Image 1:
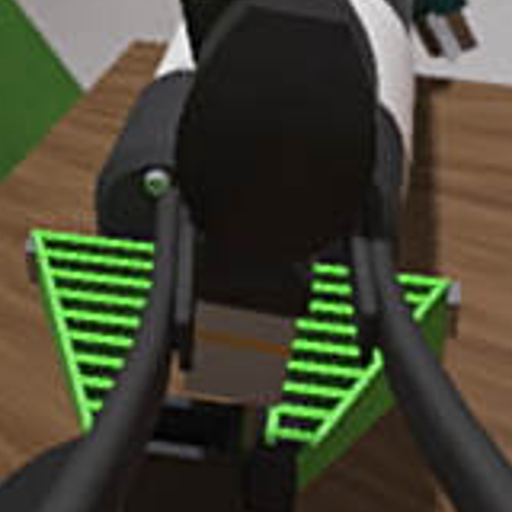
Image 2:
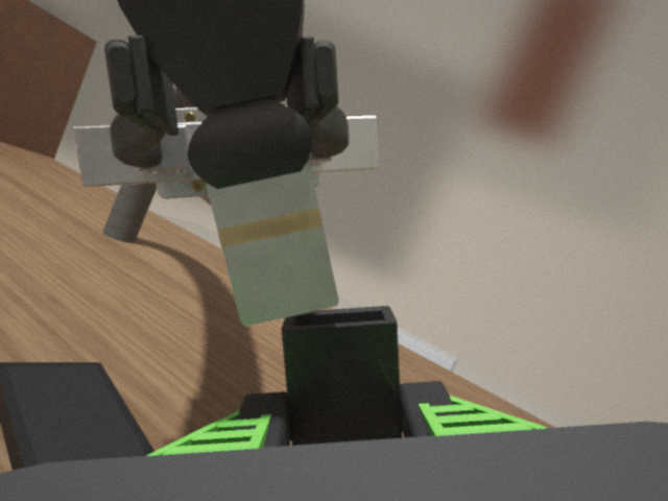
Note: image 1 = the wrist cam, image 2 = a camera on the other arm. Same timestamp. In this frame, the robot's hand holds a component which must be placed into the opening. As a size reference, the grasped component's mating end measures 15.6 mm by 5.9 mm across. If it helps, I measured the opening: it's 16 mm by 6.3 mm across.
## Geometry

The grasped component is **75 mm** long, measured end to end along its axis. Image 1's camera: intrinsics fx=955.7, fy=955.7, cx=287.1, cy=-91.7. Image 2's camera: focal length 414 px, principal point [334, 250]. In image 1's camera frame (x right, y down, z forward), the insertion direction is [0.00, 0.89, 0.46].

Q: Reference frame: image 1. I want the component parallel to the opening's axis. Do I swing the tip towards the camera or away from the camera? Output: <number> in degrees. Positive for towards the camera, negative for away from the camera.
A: 2

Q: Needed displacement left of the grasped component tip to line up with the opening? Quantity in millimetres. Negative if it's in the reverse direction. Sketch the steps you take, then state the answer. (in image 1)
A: Tip at [233, 383], opening at [180, 424]
Gap along the axis ≈ 3.5 mm
Pushed straight in, it lands at [234, 397]
Its miss has a component of 55.0 px right
Scale that way ≈ 6.24 px/mm
Offset = 55.0 / 6.24 = 8.8 mm
So: 8.8

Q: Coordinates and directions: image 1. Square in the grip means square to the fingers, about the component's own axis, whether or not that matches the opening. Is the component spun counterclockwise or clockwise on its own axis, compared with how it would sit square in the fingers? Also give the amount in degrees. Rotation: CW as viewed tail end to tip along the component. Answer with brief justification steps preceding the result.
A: Across its tip, its midline runs from [188, 375] to [278, 392]
Square in the fingers, that would run from [187, 382] to [278, 385]
So it's rolled about 9° clockwise
So: Clockwise, 9°

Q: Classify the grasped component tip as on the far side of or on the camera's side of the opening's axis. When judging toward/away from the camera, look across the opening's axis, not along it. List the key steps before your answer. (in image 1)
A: Image 1: tip at [233, 383], opening at [180, 424]
Image 2: tip at [292, 311], opening at [338, 317]
Let g be the gap along the axis, d the offset away from image 1's camera, and s the offset to the right in image 1
s ≈ 8.8 mm
In image 1 it looks 4.6 mm out along the axis: 0.57 g + 0.82 d - 0.04 s = 4.6
In image 2 it looks 1.5 mm out along the axis: 0.95 g - 0.3 d - 0.08 s = 1.5
Solving: g = 3.5 mm, d = 3.6 mm
So: Far side

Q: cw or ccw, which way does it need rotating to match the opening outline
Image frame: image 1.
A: cw

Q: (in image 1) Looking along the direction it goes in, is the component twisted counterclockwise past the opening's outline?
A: Yes.

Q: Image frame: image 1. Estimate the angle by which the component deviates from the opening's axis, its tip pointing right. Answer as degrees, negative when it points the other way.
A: -8

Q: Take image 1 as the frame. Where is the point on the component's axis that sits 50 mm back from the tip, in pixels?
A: [274, 153]

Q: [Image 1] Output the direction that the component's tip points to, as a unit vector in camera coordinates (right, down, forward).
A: [-0.14, 0.87, 0.48]

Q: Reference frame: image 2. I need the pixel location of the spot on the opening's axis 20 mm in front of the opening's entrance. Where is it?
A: [330, 204]

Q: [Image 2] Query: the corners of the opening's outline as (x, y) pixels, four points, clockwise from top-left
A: [295, 314], [381, 308], [385, 319], [292, 326]

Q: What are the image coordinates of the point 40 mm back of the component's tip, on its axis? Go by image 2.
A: [232, 57]

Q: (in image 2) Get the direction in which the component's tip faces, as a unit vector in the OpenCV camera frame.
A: [0.21, 0.97, 0.15]

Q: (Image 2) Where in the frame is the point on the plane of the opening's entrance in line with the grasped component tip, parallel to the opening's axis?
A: [293, 331]

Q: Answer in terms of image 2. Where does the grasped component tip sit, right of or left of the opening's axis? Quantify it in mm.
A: Left, 7.8 mm

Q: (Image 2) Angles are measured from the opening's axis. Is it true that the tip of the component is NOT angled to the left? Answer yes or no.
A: yes

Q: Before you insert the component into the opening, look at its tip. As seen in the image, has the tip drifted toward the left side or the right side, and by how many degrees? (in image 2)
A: The right side, 8 degrees

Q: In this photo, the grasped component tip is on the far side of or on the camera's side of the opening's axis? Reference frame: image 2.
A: Camera's side
